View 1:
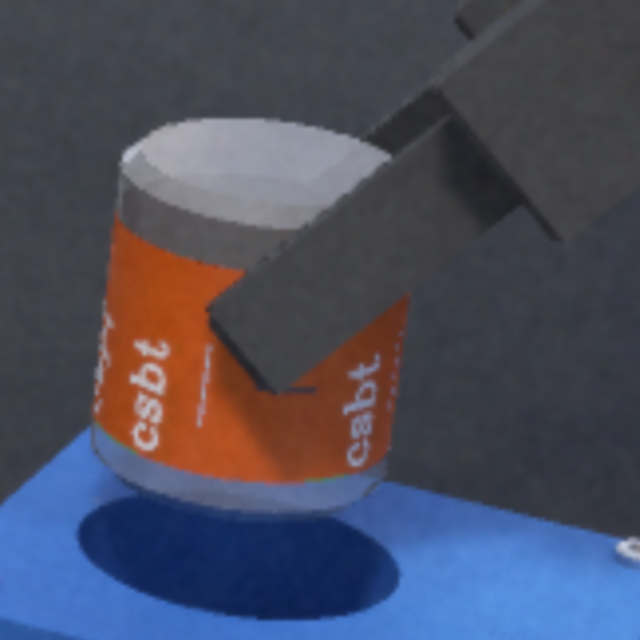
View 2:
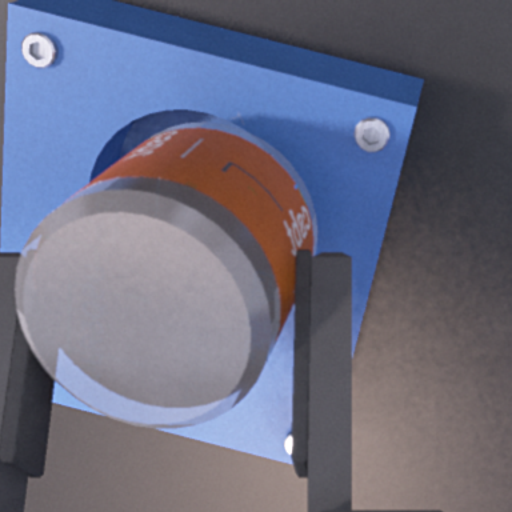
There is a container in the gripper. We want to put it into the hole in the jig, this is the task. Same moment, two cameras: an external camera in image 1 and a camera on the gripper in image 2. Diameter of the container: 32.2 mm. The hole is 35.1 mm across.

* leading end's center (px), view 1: (235,470)
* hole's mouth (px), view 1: (238,553)
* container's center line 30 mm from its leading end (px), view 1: (267,210)
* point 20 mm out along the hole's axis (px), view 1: (264,380)
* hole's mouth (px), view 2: (191,216)
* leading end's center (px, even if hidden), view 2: (217,222)
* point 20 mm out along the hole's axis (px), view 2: (151,265)
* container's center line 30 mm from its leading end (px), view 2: (151,304)
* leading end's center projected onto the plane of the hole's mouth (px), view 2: (228,206)
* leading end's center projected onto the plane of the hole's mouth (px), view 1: (226,529)
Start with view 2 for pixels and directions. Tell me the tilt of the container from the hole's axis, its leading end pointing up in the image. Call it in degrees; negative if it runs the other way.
-1
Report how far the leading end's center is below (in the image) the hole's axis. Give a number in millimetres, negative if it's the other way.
-2
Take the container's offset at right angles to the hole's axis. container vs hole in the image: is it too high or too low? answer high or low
high
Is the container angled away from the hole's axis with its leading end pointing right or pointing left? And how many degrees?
right, 1 degree
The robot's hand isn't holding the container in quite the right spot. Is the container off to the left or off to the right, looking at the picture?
It's off to the right.
